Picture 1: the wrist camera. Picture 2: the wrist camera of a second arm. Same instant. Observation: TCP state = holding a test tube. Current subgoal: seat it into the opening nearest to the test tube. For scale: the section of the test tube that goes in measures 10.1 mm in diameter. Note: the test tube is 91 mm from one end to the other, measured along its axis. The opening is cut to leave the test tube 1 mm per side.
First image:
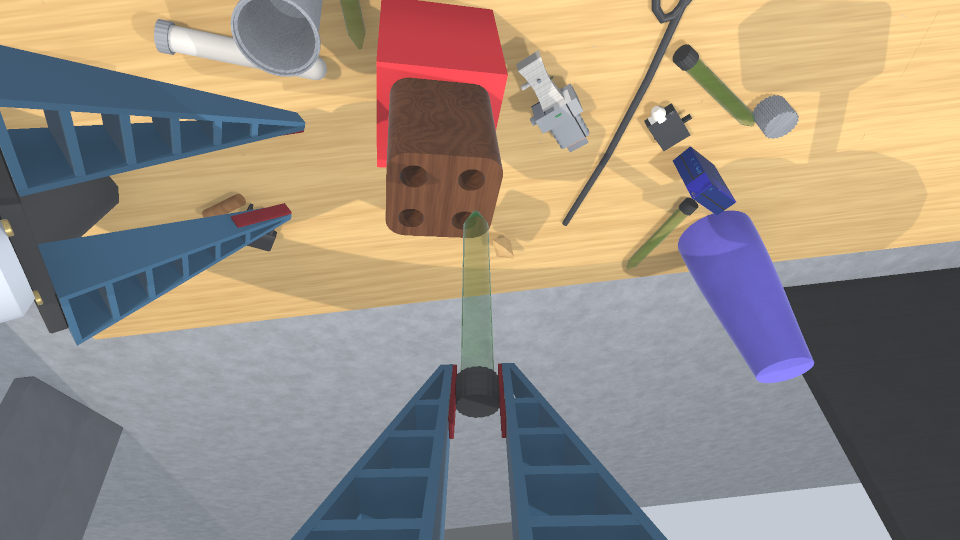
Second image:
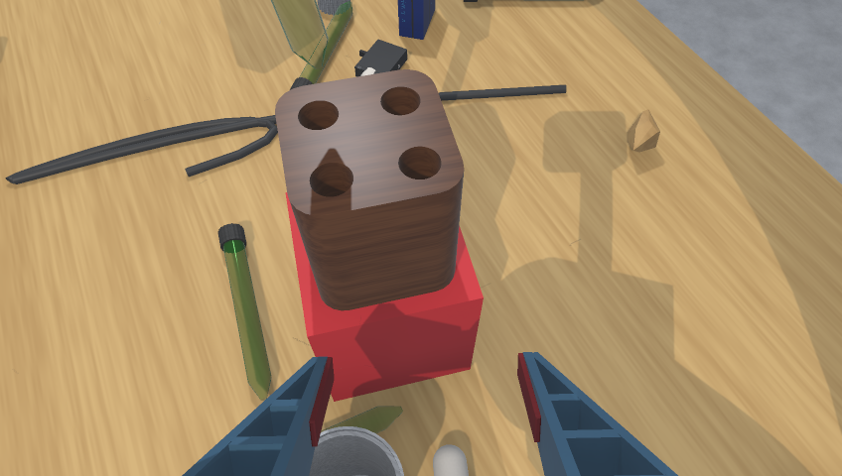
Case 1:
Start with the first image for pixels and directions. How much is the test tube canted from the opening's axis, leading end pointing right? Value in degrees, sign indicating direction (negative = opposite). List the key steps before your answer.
Leading end at (475, 212)
50 mm back along its center line: (476, 300)
If it were straight, that would be at (487, 311)
The difference has a component of 9.3 px left
At about 2.85 px/mm, that's 9.3 / 2.85 = 3.3 mm
Its tail end leans asin(3.3 / 50) = 4° that way, so its leading end points right
Final answer: 4

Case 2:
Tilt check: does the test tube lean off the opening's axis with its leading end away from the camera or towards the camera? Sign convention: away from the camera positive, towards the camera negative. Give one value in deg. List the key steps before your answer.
If it were straight, the test tube would be seen about 45° from end-on
It's seen about 37° from end-on
Its tail end leans 45 - 37 = 8° towards the camera, so its leading end points away from the camera
Final answer: 8

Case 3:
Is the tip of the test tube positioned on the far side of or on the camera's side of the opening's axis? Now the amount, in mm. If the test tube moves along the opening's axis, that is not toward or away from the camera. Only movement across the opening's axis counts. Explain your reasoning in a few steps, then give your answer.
The first image: leading end at (475, 212), opening at (471, 180)
The second image: leading end at (317, 65), opening at (318, 115)
Let g be the gap along the axis, d the offset away from the first image's camera, and s the offset to the right in the first image
s ≈ 0.1 mm
In the first image it looks 13.5 mm out along the axis: 0.66 g + 0.75 d = 13.5
In the second image it looks 2.6 mm across the axis (right is positive): 0.97 d - 0.23 s = 2.6
Solving: g = 17.4 mm, d = 2.7 mm
Final answer: far side, 2.7 mm

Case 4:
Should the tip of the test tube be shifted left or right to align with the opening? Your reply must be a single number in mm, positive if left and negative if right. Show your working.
Leading end at (475, 212), opening at (471, 180)
Gap along the axis ≈ 17.5 mm
Pushed straight in, it lands at (472, 184)
Its miss has a component of 0.3 px right
Scale that way ≈ 2.28 px/mm
Offset = 0.3 / 2.28 = 0.1 mm
Final answer: 0.1
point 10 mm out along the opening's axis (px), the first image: (473, 195)
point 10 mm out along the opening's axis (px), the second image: (313, 89)
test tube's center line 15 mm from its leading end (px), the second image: (302, 24)
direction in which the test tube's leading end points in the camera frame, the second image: [0.09, 0.42, 0.90]
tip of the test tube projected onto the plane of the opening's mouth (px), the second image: (326, 111)
